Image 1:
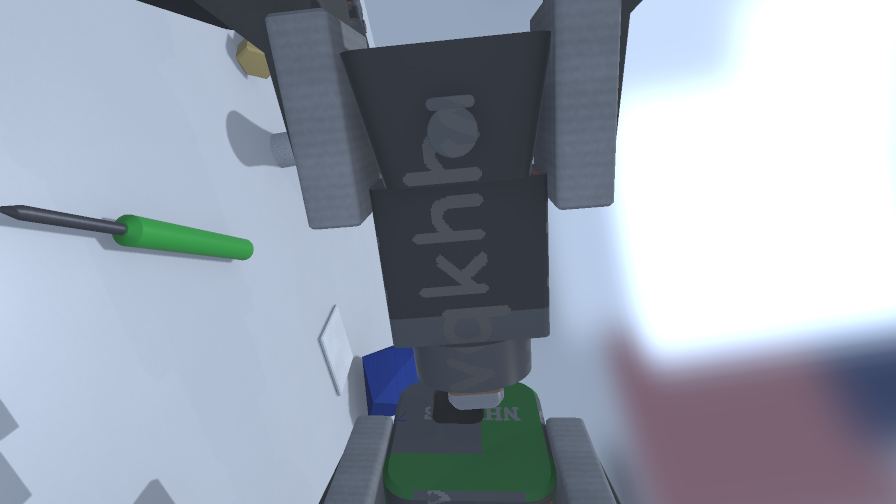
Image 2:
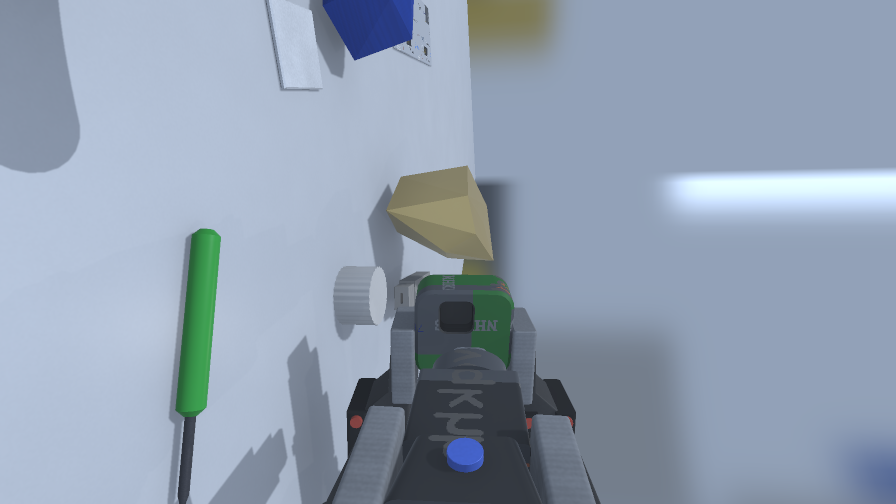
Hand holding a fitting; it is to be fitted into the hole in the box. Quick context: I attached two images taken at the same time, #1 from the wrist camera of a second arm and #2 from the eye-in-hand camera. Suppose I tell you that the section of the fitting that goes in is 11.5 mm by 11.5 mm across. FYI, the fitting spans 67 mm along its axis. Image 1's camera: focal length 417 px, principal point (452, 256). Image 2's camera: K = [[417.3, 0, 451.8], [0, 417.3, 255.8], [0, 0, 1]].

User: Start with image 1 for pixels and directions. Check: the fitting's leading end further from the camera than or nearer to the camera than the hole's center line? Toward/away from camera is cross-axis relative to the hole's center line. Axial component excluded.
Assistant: nearer
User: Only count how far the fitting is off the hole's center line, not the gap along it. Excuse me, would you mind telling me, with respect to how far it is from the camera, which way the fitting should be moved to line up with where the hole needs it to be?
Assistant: Farther from the camera
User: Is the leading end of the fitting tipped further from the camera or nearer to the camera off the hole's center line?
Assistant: nearer
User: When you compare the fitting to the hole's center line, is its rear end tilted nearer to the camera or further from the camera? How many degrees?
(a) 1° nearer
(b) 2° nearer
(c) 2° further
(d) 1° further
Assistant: c
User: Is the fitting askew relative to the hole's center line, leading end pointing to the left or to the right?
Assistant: right
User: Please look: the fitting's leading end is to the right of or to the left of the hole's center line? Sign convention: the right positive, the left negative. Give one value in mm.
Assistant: +4.4
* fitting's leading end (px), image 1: (476, 394)
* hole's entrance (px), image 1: (457, 404)
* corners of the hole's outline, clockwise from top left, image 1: (435, 388), (480, 388), (482, 422), (431, 421)
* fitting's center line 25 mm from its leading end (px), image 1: (467, 288)
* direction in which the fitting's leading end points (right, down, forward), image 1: [0.09, 0.94, 0.33]
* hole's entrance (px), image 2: (456, 317)
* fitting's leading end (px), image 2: (469, 359)
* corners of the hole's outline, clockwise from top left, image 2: (440, 302), (473, 303), (472, 332), (440, 332)
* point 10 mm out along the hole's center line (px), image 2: (457, 331)
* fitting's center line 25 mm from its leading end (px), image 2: (468, 406)
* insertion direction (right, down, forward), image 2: [-0.02, -0.33, 0.94]
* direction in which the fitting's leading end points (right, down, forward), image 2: [0.06, -0.30, 0.95]
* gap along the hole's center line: 11.5 mm
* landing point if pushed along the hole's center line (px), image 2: (468, 342)
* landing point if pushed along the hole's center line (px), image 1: (476, 435)
